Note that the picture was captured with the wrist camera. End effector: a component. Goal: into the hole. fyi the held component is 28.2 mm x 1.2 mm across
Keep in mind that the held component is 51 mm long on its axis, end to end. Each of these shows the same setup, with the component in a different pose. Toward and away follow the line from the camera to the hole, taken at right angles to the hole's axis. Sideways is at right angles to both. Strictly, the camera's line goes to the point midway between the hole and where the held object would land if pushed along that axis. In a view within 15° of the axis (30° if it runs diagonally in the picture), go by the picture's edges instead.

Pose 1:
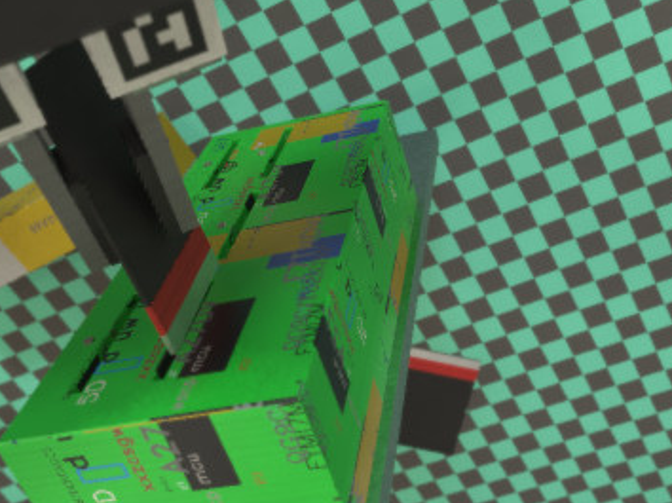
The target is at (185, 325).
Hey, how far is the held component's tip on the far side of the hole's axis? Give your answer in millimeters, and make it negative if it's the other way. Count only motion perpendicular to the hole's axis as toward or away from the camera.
4.5

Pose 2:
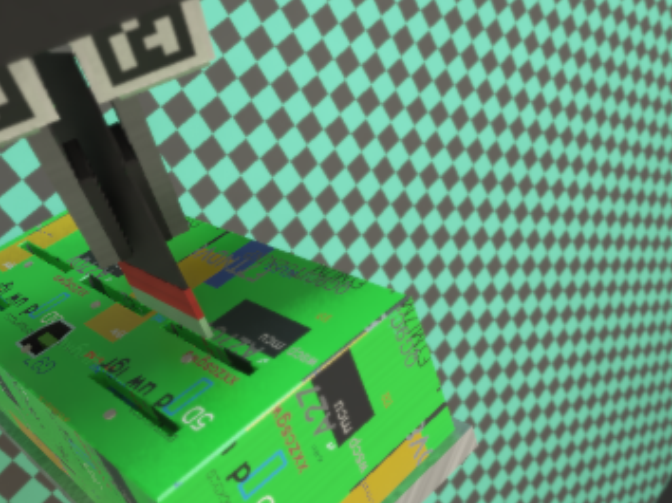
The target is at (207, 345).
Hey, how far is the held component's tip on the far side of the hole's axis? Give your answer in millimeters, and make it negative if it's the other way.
10.9
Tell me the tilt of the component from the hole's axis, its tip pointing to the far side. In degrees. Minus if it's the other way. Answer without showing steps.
-3

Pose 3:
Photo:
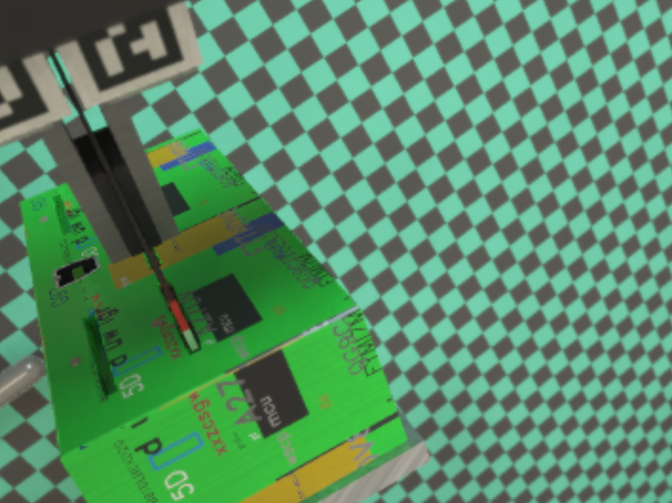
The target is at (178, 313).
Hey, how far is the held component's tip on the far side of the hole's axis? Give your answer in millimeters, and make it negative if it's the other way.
0.0
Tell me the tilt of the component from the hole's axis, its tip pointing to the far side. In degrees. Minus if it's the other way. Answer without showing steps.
0

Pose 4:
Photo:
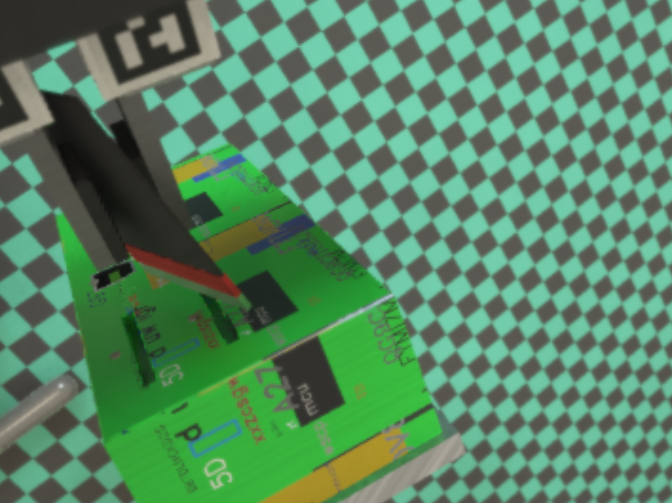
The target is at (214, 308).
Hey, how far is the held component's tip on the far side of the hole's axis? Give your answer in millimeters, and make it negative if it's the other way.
4.1
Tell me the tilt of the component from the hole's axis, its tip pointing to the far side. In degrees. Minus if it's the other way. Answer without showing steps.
17

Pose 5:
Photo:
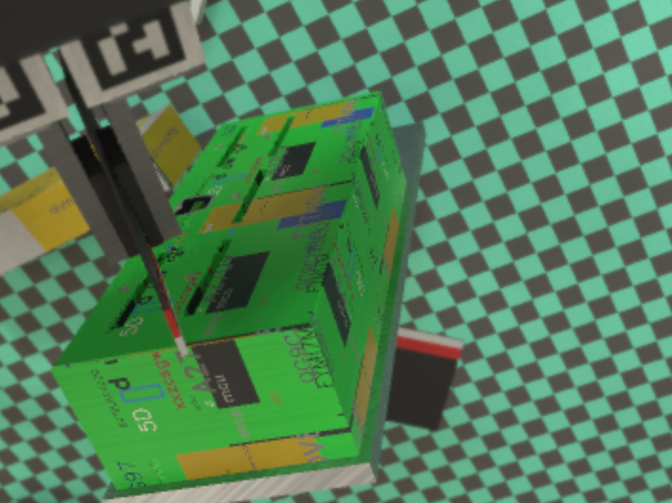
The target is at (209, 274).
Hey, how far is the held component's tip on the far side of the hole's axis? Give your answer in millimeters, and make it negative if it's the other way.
-17.2
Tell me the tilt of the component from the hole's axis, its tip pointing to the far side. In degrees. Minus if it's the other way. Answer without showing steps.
7

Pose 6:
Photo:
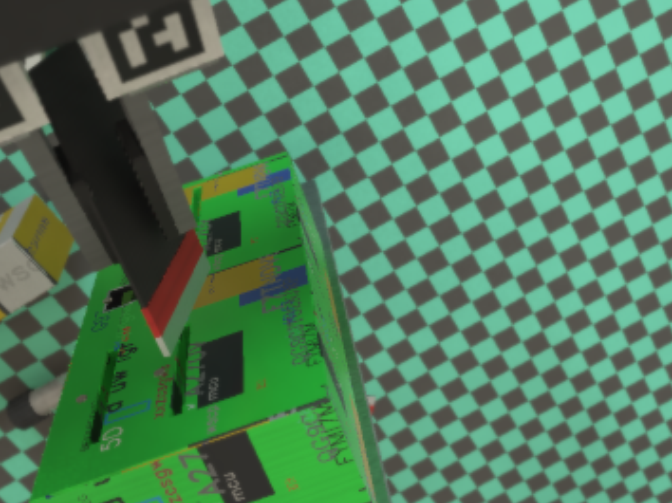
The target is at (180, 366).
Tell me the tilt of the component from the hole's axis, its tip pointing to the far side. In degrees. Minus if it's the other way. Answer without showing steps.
0
